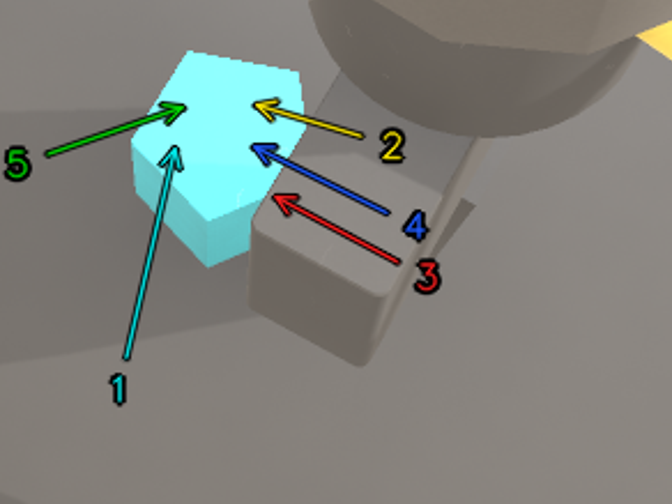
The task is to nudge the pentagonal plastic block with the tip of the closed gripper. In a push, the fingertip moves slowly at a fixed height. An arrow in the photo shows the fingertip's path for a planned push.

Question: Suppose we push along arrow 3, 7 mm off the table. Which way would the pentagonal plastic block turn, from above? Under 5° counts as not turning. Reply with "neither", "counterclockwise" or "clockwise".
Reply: neither
